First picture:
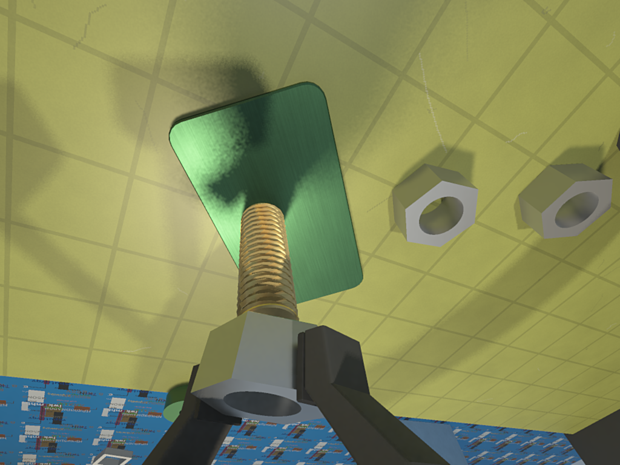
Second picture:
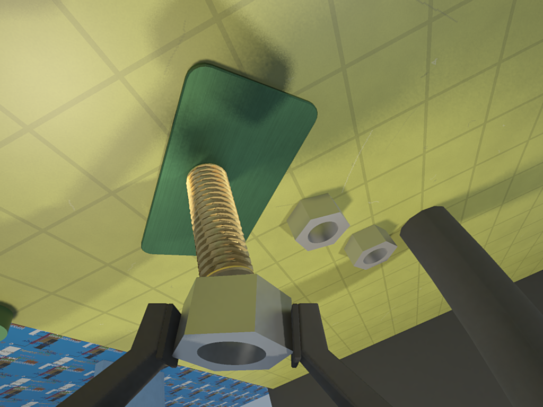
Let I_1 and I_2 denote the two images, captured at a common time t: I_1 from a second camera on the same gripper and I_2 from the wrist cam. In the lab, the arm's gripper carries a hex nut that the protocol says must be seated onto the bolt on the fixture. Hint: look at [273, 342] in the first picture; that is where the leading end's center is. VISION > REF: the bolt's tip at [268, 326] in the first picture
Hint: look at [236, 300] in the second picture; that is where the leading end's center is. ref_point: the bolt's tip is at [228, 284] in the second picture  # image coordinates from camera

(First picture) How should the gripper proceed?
Tilt the hex nut's back end 13° right and 10° towards the camera, pivoting on its leading end. Shift the hex nut 1.4 mm left and 1.1 mm away from the camera. Then push it straight on.
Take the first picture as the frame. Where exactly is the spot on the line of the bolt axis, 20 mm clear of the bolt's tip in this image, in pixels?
[271, 377]
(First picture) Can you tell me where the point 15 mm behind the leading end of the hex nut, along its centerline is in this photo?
[265, 386]
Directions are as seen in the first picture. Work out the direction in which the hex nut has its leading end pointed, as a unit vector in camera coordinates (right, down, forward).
[0.09, -0.72, 0.69]
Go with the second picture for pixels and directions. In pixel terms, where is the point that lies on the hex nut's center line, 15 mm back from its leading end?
[233, 338]
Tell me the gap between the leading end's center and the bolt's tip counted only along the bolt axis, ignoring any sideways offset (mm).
7.8
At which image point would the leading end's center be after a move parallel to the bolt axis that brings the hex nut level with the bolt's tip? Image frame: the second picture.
[233, 283]
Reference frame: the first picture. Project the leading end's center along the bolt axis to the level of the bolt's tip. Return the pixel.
[271, 324]
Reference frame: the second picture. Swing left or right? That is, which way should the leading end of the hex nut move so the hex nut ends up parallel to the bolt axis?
left
